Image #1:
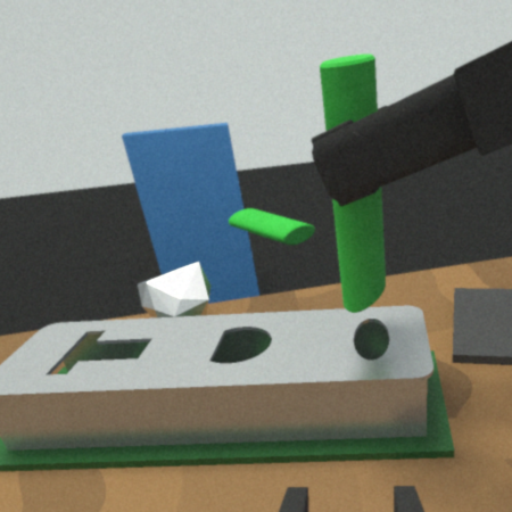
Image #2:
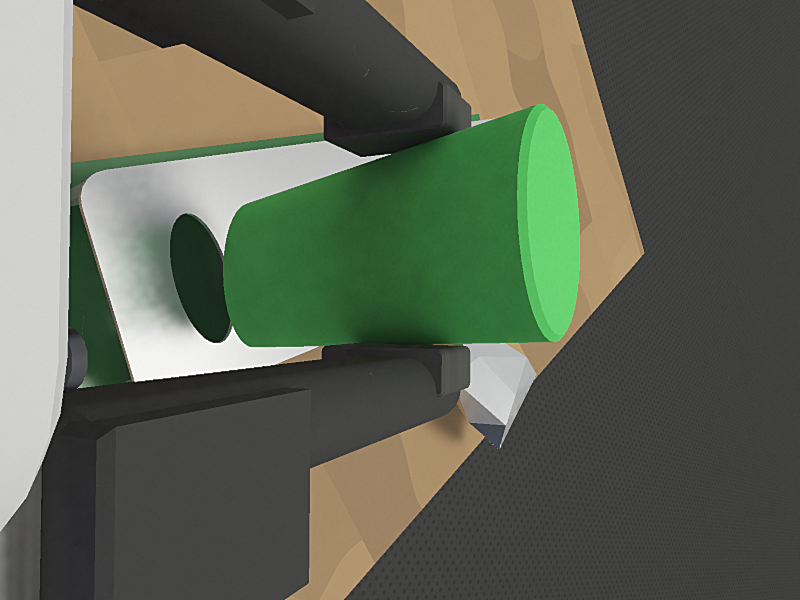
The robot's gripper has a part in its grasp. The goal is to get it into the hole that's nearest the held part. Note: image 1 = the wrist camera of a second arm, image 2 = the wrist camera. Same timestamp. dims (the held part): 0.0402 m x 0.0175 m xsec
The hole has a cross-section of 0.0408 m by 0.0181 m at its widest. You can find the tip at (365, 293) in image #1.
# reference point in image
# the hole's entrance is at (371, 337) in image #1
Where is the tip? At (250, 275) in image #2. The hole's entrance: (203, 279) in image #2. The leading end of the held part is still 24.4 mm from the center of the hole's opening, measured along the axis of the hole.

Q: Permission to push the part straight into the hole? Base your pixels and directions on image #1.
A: Not yet. Turn the part 16.6° counterclockwise, as seen from its tail end. Move the part 2 mm right and 1 mm closer to the camera. Then slide it straight in.

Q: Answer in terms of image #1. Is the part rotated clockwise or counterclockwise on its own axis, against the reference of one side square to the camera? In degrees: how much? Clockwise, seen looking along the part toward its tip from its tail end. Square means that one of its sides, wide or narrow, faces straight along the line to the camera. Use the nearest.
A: 18.7° clockwise
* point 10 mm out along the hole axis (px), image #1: (370, 320)
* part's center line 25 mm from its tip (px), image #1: (361, 244)
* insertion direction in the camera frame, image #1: [0.07, 0.85, 0.52]
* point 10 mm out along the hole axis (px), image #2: (218, 277)
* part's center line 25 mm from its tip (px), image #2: (301, 266)
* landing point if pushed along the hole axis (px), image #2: (209, 280)
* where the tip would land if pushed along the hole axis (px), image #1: (368, 337)
